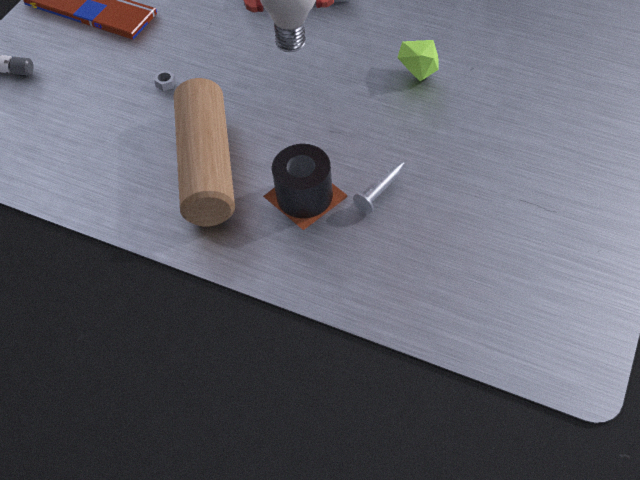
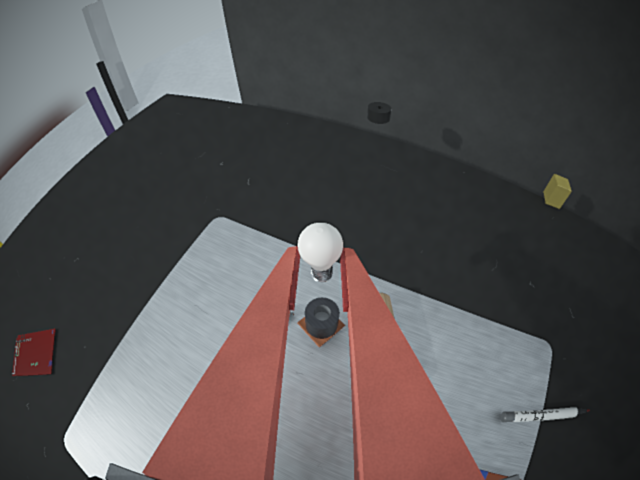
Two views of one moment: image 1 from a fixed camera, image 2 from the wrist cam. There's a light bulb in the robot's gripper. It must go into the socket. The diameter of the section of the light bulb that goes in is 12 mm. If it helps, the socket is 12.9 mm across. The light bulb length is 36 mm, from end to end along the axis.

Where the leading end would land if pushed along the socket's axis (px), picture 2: [320, 321]
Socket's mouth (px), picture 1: [301, 166]

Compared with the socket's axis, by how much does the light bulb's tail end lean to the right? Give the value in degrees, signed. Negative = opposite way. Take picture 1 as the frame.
3

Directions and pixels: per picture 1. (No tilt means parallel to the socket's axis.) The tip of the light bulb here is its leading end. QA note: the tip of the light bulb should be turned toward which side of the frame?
Right
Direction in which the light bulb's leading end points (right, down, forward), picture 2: [0.04, 0.63, 0.77]
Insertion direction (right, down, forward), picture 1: [0.07, 0.56, 0.83]
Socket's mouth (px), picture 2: [322, 312]

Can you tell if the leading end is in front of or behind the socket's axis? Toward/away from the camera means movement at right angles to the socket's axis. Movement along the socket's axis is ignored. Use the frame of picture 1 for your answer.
Behind

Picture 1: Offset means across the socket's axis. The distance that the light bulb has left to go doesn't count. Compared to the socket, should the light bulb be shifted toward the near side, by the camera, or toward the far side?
Toward the near side, 7.7 mm.

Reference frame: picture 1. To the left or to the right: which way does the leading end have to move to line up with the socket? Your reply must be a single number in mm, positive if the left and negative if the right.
1.9

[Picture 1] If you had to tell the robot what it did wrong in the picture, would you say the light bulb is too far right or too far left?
I'd say it's too far right.
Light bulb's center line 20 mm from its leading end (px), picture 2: [320, 251]
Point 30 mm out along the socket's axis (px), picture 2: [323, 293]
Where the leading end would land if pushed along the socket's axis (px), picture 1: [303, 152]
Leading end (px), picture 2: [322, 273]
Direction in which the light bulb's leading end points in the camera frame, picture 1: [0.01, 0.56, 0.83]
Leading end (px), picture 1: [290, 42]
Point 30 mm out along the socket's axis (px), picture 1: [295, 121]
